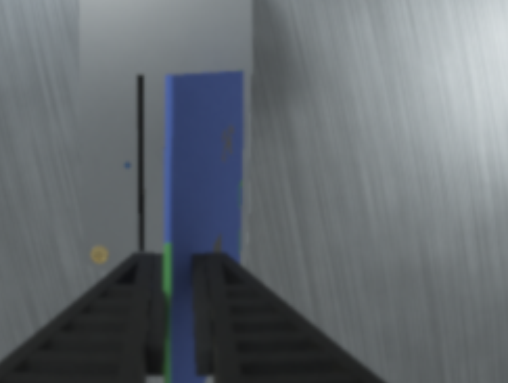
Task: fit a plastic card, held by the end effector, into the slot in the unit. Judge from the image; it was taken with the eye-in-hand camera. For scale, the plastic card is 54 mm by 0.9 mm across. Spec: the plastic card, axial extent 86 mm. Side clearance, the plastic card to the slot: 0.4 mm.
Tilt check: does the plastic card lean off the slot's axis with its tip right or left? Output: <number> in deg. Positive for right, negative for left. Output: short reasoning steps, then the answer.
Tip at (240, 182)
50 mm back along its center line: (209, 228)
If it were straight, that would be at (238, 241)
The difference has a component of 28.5 px left
At about 5.75 px/mm, that's 28.5 / 5.75 = 5.0 mm
Its rear end leans asin(5.0 / 50) = 6° that way, so its tip points right
=> 6

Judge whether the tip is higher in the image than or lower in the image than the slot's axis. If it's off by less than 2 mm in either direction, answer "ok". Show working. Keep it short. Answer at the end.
Tip at (240, 182), slot at (140, 165)
Gap along the axis ≈ 42.6 mm
Pushed straight in, it lands at (241, 153)
Its miss has a component of 14.1 px up in the image
Scale that way ≈ 3.26 px/mm
Offset = 14.1 / 3.26 = 4.3 mm
=> higher

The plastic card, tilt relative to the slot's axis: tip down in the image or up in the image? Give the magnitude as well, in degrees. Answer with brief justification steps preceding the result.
Tip at (240, 182)
50 mm back along its center line: (209, 228)
If it were straight, that would be at (238, 241)
The difference has a component of 12.3 px up in the image
At about 5.51 px/mm, that's 12.3 / 5.51 = 2.2 mm
Its rear end leans asin(2.2 / 50) = 3° that way, so its tip points down in the image
=> 3 degrees down

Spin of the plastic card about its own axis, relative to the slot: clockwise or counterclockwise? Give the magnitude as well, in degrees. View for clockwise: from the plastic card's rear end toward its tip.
0 degrees
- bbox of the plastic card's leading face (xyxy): [236, 76, 244, 283]
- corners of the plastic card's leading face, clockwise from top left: (240, 76), (244, 76), (240, 283), (236, 283)
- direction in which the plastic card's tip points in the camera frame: [0.19, -0.04, 0.98]
